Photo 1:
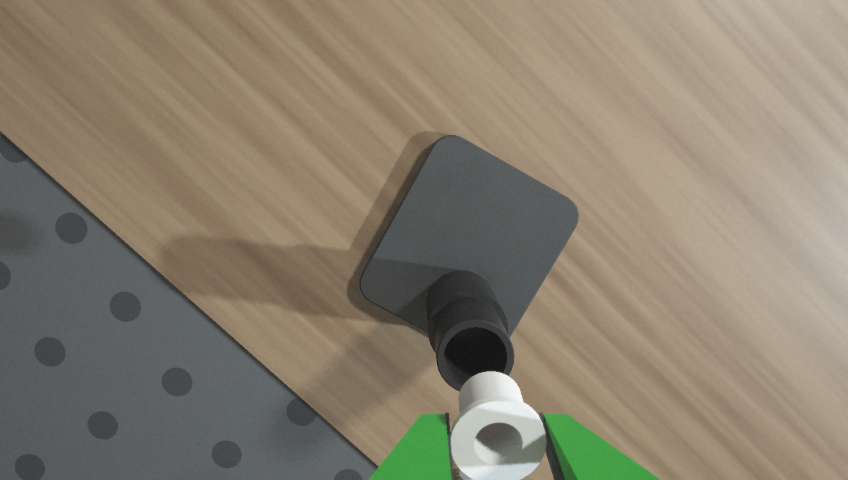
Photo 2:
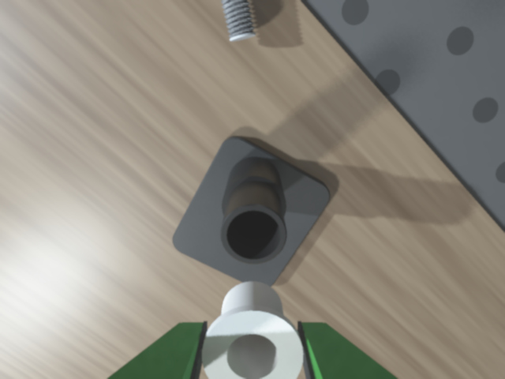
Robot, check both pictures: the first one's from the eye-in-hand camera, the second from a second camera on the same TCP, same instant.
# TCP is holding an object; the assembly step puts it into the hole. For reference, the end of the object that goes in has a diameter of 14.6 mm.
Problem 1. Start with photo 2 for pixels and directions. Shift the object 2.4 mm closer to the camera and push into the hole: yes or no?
No. Tilt the object's tail end 7.3° farther from the camera, pivoting on its leading end. Then make that move, and guide it straight in.
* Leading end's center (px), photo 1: (489, 399)
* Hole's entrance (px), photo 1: (475, 357)
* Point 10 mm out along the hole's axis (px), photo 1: (478, 370)
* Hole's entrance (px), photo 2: (253, 235)
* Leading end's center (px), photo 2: (252, 309)
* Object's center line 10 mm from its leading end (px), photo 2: (252, 334)
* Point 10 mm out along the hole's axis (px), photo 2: (253, 250)
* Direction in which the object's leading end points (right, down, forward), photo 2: [0.00, -0.20, 0.98]
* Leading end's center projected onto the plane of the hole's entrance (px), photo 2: (253, 242)
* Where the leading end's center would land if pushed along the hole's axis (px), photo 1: (475, 349)
